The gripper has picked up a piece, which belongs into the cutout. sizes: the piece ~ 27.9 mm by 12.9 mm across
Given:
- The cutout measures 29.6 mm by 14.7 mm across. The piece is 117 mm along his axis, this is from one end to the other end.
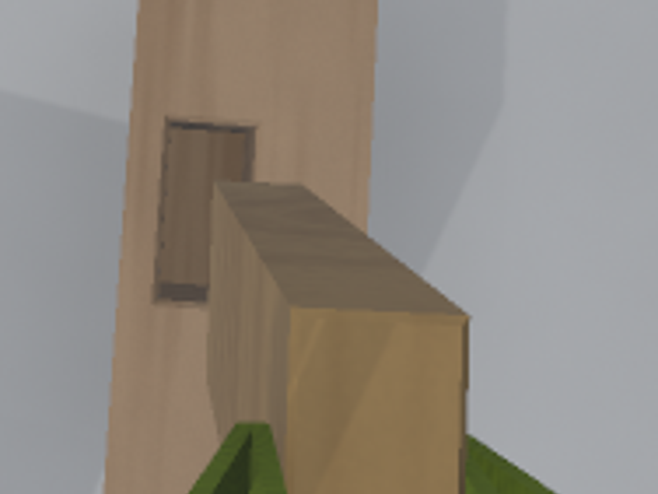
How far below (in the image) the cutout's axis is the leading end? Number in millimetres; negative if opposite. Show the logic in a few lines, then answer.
Leading end at (254, 279), cutout at (207, 212)
Gap along the axis ≈ 34.6 mm
Pushed straight in, it lands at (243, 266)
Its miss has a component of 53.6 px toward the bottom of the picture
Scale that way ≈ 6.12 px/mm
Offset = 53.6 / 6.12 = 8.8 mm
=> +8.8

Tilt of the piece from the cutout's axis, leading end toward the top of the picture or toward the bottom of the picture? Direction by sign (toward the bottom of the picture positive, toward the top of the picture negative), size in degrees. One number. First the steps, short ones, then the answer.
Leading end at (254, 279)
50 mm back along its center line: (286, 342)
If it were straight, that would be at (277, 308)
The difference has a component of 33.8 px toward the bottom of the picture
At about 9.1 px/mm, that's 33.8 / 9.1 = 3.7 mm
Its back end leans asin(3.7 / 50) = 4° that way, so its leading end points toward the top of the picture
=> -4

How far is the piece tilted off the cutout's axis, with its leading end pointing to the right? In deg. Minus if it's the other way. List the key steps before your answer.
Leading end at (254, 279)
50 mm back along its center line: (286, 342)
If it were straight, that would be at (277, 308)
The difference has a component of 9.0 px to the right
At about 8.85 px/mm, that's 9.0 / 8.85 = 1.0 mm
Its back end leans asin(1.0 / 50) = 1° that way, so its leading end points to the left
=> -1

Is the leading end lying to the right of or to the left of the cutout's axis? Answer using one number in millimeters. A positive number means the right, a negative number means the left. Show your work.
Leading end at (254, 279), cutout at (207, 212)
Gap along the axis ≈ 34.6 mm
Pushed straight in, it lands at (243, 266)
Its miss has a component of 34.7 px to the right
Scale that way ≈ 6.01 px/mm
Offset = 34.7 / 6.01 = 5.8 mm
=> +5.8

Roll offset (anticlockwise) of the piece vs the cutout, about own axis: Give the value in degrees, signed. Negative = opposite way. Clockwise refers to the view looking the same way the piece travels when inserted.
+1

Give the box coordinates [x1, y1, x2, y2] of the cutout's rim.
[158, 120, 256, 306]

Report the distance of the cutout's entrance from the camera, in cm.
26.9 cm

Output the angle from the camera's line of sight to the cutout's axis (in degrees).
2°

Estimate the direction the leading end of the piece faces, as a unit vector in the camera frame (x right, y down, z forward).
[0.01, 0.09, 1.00]

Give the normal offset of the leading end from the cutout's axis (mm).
10.5 mm
